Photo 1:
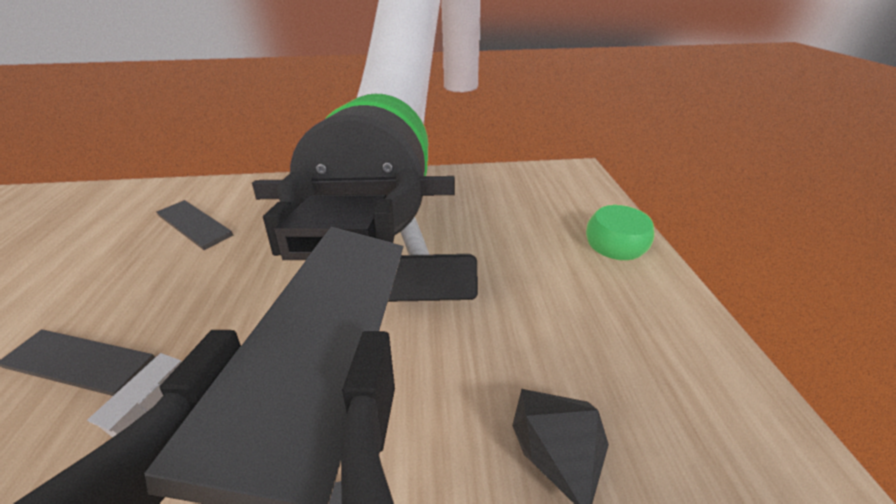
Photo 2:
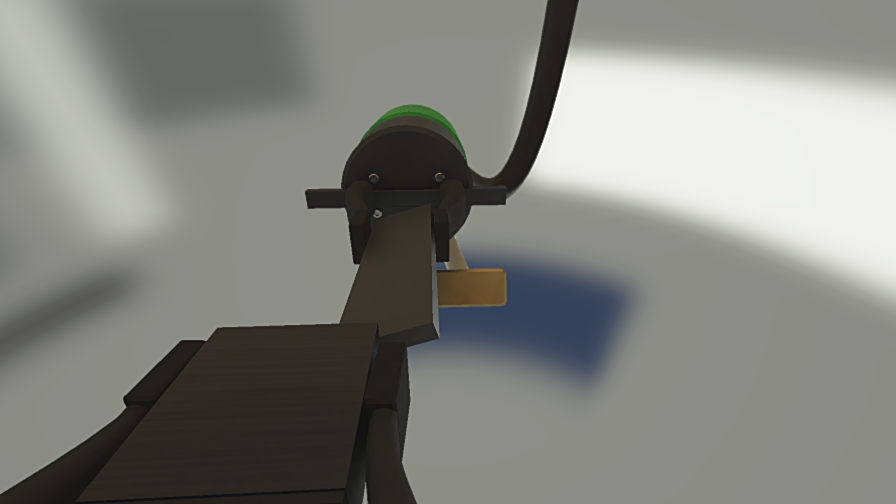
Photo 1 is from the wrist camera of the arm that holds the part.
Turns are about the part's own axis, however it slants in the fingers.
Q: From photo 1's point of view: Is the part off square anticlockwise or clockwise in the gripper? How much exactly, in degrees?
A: 16.5° clockwise
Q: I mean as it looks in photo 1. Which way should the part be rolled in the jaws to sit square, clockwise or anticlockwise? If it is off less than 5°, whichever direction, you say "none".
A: Anticlockwise
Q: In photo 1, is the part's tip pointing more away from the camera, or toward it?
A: Away
